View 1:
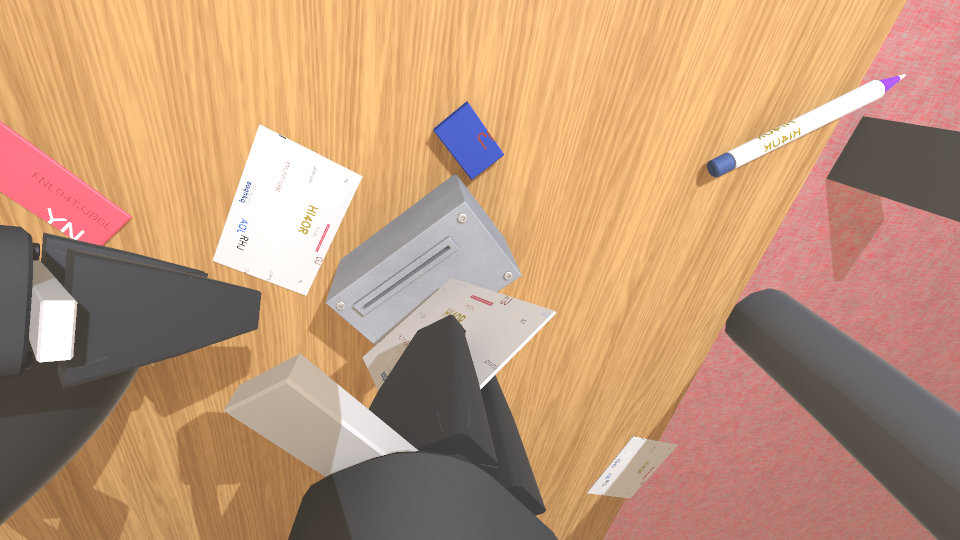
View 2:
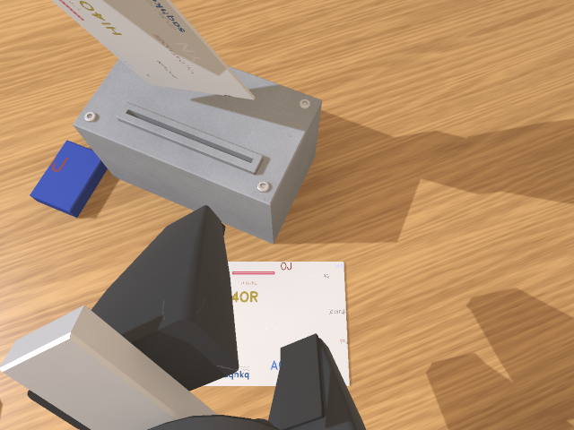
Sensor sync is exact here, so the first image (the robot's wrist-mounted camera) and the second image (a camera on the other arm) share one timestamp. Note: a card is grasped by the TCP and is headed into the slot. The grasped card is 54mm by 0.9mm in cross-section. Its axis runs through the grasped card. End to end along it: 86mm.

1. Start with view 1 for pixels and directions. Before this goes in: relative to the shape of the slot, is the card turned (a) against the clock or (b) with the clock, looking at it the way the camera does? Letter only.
b
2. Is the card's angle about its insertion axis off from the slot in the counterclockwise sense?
No.
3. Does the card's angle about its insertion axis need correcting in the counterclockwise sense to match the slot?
Yes.
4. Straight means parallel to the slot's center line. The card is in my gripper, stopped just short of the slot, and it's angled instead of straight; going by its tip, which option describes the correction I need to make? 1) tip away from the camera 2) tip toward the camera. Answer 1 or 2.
2
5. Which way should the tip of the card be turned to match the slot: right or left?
Right
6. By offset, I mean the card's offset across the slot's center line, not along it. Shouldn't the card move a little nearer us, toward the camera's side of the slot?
Yes
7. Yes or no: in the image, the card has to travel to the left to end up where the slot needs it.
Yes
